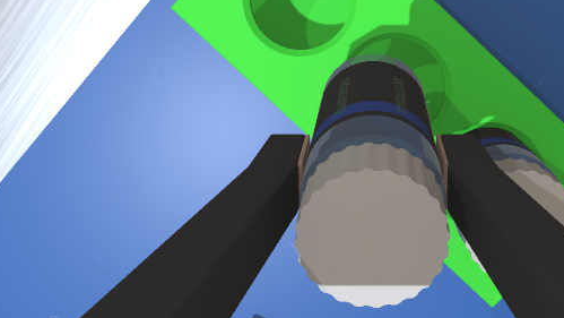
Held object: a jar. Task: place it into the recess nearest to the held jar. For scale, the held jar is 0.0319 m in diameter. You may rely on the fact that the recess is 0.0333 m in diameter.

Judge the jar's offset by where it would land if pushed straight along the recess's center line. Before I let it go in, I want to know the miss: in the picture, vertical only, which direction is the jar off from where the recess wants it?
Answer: Down
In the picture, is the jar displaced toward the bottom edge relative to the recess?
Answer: Yes
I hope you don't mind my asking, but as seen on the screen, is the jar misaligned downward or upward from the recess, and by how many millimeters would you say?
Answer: Downward, 2 mm
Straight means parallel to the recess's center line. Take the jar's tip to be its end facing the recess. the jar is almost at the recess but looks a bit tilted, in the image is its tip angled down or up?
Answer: its tip is angled up.
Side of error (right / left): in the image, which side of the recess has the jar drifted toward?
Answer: Left
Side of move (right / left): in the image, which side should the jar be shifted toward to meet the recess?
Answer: Right
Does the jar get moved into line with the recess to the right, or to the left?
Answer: right
